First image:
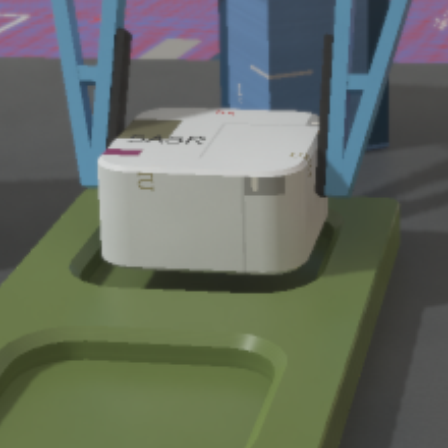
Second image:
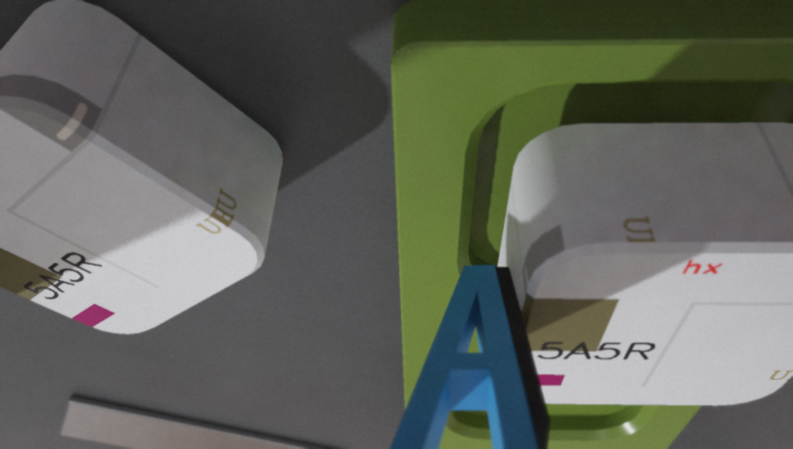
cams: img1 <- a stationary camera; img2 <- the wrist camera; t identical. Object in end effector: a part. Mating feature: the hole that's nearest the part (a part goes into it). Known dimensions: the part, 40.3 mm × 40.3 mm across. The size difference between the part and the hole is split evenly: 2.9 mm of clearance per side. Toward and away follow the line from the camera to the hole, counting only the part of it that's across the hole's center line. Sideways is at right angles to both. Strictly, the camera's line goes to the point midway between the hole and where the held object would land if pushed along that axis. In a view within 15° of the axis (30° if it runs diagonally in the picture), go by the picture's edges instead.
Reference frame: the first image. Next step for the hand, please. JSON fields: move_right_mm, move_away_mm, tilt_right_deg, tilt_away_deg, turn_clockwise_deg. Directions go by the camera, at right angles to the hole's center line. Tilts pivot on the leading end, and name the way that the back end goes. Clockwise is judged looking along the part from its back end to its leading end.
{"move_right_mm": -1.6, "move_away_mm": 0.5, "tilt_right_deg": 0, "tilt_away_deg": 0, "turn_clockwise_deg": 0}
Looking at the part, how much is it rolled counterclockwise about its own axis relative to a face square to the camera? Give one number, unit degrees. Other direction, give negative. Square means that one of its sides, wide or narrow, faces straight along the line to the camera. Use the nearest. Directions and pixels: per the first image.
-13
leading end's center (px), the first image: [219, 235]
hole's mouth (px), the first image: [211, 241]
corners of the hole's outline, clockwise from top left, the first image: [130, 198], [341, 207], [305, 291], [65, 280]
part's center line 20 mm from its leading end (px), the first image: [216, 140]
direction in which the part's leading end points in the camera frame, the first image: [0.00, 0.96, 0.26]
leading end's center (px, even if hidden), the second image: [638, 220]
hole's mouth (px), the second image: [625, 212]
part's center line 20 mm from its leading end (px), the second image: [671, 338]
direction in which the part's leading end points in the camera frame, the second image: [0.02, -0.77, 0.63]
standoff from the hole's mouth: 1.5 mm
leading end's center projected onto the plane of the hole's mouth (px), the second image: [636, 212]
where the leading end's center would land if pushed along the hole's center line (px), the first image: [219, 242]
